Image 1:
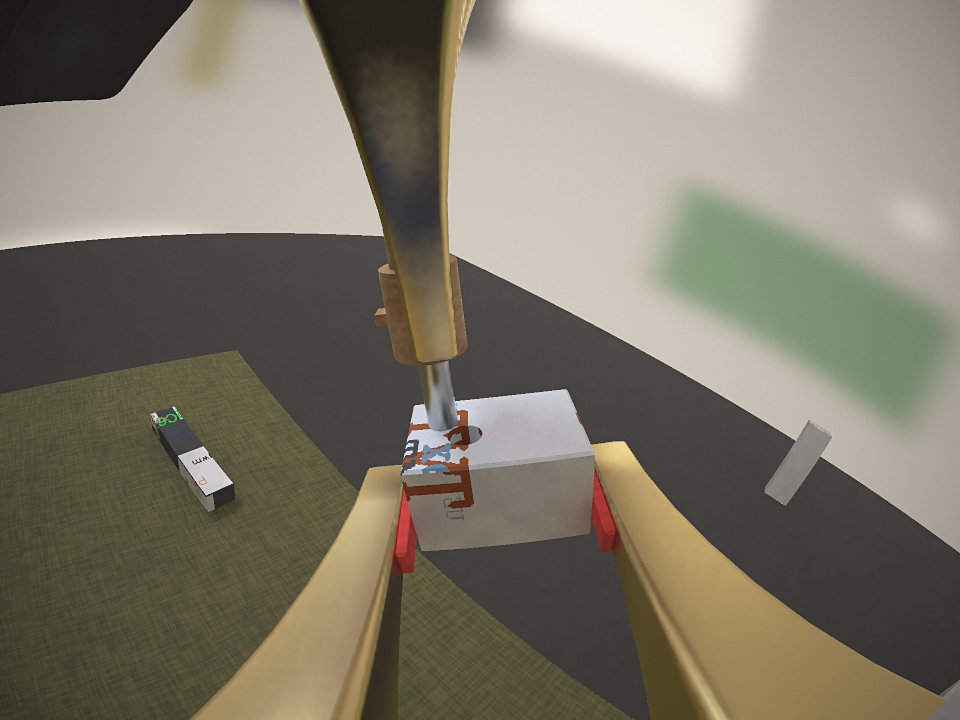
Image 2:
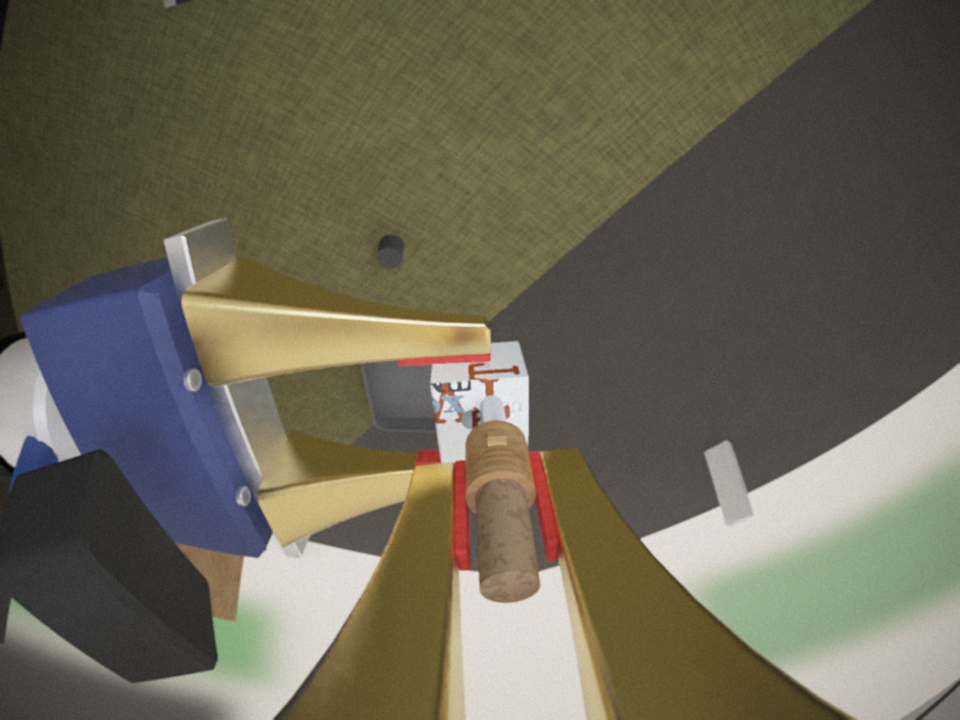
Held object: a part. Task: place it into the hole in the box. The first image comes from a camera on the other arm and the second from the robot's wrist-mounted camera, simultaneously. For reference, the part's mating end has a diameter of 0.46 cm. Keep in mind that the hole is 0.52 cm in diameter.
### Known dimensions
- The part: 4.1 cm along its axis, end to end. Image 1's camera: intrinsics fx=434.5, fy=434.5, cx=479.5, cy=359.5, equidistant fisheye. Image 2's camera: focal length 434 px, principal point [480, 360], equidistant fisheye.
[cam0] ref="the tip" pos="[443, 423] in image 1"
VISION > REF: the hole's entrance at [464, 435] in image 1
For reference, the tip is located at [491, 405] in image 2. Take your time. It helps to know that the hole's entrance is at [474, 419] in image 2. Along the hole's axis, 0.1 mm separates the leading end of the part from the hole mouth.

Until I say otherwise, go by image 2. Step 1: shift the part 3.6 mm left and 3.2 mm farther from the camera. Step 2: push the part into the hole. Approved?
Yes. It's already straight, so go ahead.
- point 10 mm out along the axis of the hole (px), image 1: [455, 373]
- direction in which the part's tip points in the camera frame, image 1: [0.11, 0.90, 0.42]
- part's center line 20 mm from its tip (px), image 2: [498, 475]
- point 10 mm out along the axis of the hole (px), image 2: [475, 452]
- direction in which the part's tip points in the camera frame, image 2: [-0.03, -0.46, 0.89]
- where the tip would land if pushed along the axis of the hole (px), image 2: [491, 404]
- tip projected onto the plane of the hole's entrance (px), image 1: [443, 423]
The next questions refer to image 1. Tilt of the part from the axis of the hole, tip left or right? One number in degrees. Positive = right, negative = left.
0
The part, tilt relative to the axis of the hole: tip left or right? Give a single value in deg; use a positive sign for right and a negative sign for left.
0
